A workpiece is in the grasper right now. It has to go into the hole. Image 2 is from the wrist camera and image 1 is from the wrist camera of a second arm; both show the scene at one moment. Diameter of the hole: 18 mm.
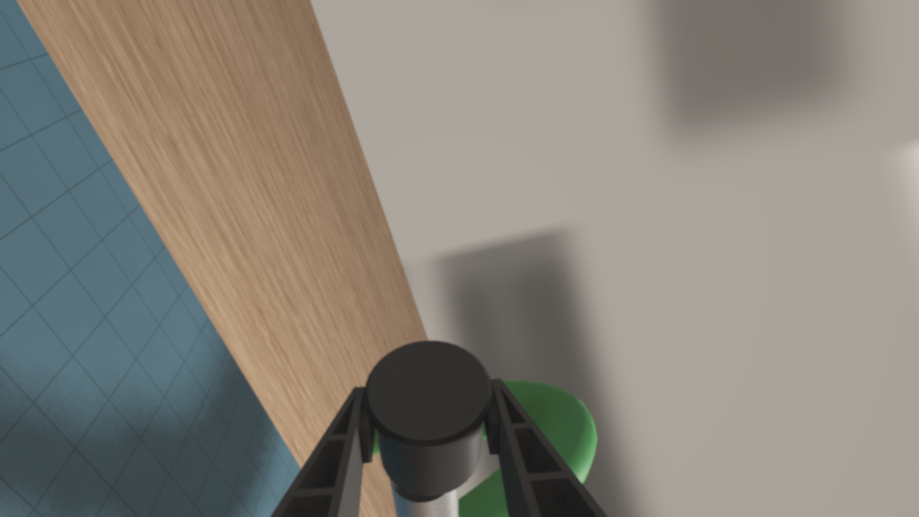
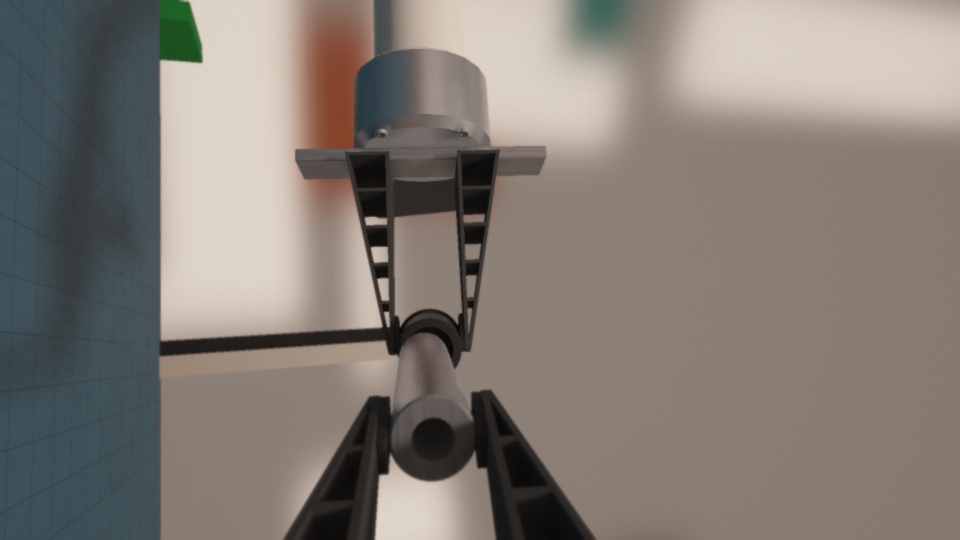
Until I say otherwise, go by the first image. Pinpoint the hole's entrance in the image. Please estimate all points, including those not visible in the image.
(430, 447)
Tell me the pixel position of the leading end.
(422, 469)
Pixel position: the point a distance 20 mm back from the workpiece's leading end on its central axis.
(426, 505)
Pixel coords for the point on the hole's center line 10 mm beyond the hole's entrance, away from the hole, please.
(431, 468)
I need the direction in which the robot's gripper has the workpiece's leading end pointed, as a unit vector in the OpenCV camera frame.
[-0.01, -0.76, -0.65]
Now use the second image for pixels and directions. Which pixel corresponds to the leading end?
(423, 356)
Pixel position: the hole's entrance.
(429, 350)
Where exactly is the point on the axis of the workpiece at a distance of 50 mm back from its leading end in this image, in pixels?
(427, 388)
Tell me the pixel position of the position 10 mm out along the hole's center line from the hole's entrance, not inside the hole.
(430, 354)
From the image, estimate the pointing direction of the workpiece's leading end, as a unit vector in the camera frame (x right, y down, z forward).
[-0.12, -0.02, 0.99]
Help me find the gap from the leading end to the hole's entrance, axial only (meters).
0.0108 m
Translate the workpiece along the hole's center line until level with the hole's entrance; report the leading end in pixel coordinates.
(423, 351)
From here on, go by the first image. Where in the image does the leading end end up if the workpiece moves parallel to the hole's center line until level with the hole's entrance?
(421, 446)
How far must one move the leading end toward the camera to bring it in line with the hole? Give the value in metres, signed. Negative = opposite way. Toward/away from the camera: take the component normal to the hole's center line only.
0.0006
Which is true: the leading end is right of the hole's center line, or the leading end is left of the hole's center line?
left
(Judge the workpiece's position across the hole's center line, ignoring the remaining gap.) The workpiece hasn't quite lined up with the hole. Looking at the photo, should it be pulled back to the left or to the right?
It should be pulled back to the right.
